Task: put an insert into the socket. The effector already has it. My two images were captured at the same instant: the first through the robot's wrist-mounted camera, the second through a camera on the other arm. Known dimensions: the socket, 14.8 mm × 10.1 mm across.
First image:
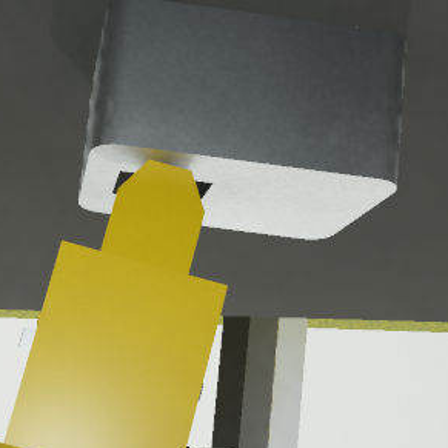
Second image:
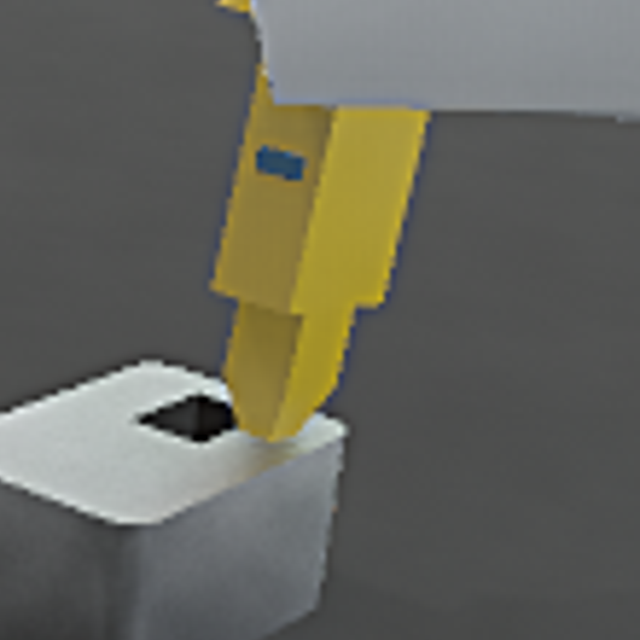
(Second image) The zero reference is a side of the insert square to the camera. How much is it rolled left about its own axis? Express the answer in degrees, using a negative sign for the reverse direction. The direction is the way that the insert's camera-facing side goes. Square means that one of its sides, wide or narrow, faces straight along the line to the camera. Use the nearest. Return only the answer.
25.2
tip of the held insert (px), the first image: [168, 170]
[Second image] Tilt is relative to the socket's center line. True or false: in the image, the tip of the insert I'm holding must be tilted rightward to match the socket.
True
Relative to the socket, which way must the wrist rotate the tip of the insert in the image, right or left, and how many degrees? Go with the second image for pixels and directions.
Right, 4.8 degrees
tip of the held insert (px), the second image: [268, 433]
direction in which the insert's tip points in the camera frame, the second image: [-0.20, 0.93, 0.32]
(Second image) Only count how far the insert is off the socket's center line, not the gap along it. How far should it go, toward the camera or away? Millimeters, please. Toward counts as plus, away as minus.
-4.3 mm
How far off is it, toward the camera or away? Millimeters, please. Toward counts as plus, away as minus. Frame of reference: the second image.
+4.3 mm
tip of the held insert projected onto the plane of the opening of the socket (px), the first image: [168, 166]
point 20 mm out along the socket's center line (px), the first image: [148, 307]
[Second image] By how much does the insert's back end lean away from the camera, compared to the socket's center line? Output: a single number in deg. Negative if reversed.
7.6
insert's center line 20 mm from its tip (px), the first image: [134, 295]
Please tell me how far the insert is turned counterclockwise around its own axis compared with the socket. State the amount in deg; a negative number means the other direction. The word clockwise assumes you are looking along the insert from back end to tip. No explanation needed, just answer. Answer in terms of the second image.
2.8
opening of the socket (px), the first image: [160, 188]
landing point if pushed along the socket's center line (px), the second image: [267, 439]
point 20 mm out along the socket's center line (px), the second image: [220, 254]
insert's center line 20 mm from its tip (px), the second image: [306, 266]
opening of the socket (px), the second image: [199, 417]
